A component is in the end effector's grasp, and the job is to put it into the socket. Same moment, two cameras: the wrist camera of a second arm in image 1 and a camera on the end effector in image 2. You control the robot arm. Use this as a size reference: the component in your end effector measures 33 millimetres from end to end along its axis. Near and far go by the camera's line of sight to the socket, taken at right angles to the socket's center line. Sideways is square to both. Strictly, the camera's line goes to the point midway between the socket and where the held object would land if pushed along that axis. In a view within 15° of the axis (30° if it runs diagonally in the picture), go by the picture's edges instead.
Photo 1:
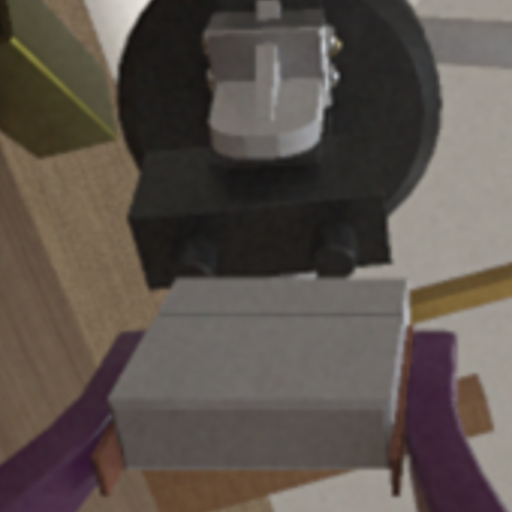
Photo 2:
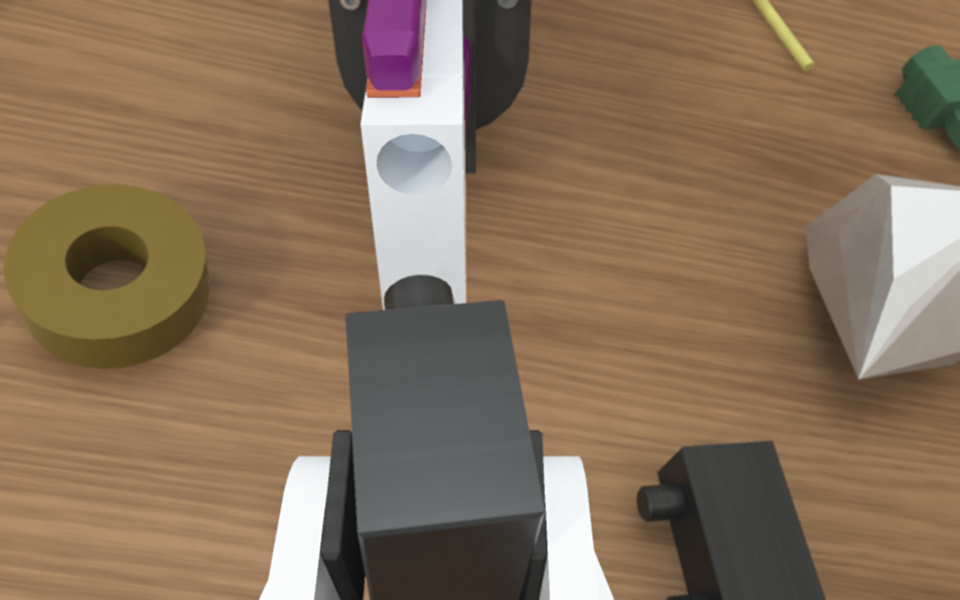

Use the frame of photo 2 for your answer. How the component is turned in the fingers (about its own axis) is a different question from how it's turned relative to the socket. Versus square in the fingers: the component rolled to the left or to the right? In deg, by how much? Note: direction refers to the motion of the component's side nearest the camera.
Right, 3°

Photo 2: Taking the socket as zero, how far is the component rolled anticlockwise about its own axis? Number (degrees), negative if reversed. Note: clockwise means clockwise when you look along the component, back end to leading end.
-2

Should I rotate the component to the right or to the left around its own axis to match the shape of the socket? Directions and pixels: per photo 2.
Left

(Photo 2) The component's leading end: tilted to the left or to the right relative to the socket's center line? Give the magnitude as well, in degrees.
Left, 8°

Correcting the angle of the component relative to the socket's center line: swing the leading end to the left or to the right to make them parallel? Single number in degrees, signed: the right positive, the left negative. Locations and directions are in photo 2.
8

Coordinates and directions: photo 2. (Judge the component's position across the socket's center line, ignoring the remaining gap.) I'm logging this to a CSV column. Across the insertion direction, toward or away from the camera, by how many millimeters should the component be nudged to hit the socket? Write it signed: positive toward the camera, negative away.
7.9

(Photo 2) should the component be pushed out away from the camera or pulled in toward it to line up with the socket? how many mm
pulled in toward the camera, 7.9 mm

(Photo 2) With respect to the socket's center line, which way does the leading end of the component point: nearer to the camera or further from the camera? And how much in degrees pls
Nearer, 7°

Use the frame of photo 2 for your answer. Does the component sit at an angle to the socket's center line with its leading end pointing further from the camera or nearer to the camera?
Nearer

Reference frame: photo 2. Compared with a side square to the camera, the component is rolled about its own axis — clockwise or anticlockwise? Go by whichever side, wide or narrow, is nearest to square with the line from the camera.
Clockwise
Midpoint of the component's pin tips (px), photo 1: (262, 273)
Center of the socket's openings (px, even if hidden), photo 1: (295, 310)
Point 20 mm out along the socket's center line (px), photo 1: (314, 251)
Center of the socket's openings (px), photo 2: (419, 240)
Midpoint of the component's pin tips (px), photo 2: (418, 349)
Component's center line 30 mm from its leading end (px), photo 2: (445, 579)
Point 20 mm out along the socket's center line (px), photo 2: (413, 355)
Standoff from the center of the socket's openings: 12.2 mm
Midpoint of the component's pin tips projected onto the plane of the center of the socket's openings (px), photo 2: (422, 282)
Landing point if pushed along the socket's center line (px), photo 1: (246, 310)

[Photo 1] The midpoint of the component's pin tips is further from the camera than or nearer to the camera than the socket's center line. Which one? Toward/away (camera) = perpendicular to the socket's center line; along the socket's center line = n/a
Further

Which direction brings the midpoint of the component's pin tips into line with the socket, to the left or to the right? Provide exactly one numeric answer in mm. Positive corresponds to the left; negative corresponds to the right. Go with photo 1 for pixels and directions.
-7.2

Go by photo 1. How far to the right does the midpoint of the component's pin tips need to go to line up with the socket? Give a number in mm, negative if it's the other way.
7.2

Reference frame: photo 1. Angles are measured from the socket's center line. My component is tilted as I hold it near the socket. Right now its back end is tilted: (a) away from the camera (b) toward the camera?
b

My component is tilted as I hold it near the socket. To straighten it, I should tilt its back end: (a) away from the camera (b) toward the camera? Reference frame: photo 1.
a
